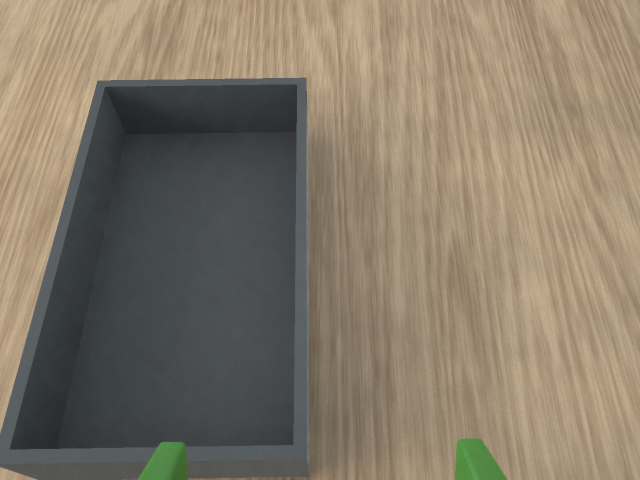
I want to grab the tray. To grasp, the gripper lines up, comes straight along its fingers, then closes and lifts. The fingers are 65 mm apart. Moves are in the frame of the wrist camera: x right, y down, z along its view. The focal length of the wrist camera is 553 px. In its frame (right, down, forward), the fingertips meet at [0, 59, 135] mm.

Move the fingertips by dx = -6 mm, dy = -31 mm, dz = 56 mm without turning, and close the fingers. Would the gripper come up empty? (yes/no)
no
